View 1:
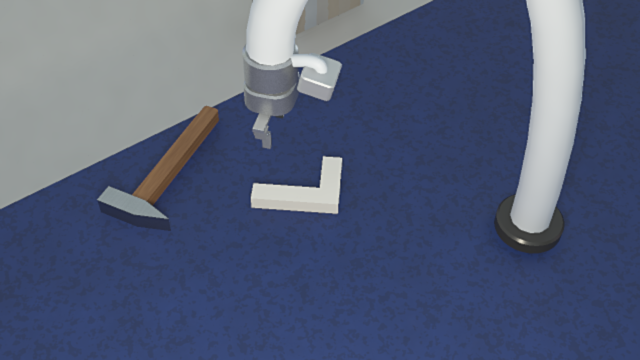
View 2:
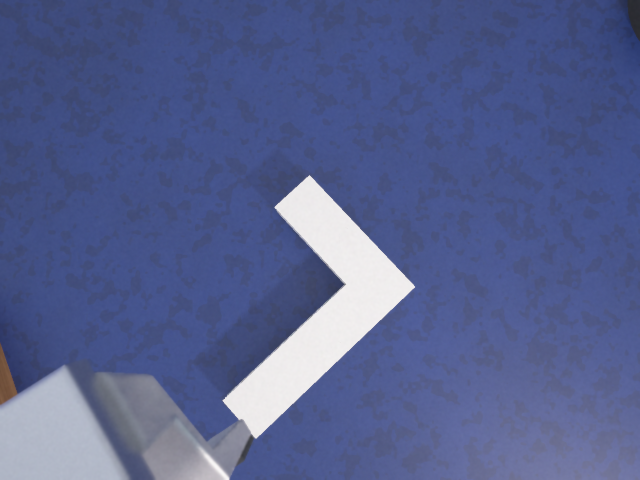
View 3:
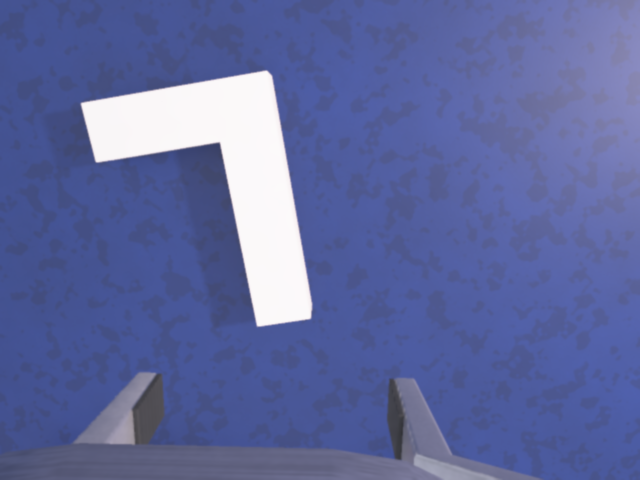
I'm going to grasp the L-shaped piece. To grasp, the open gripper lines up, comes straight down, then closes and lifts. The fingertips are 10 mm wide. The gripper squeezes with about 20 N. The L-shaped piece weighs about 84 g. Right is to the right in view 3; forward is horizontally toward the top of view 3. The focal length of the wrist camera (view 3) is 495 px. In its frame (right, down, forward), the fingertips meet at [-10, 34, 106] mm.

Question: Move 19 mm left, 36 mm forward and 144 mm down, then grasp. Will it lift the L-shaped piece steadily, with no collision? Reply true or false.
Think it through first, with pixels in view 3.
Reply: Open fingertips: [215, 172] and [314, 174]
Their height above the table: 10 mm
Way in: clear.
The fingers overlap it by 9 mm from their tips.
Width at the pads: 28 mm
Once gripped, the pads press on it about 10° from head-on.
Weight: about 84 g
Center of mass: [229, 176], 14 mm horizontally from the middle of where it's gripped
The pads can hold that.
Answer: true
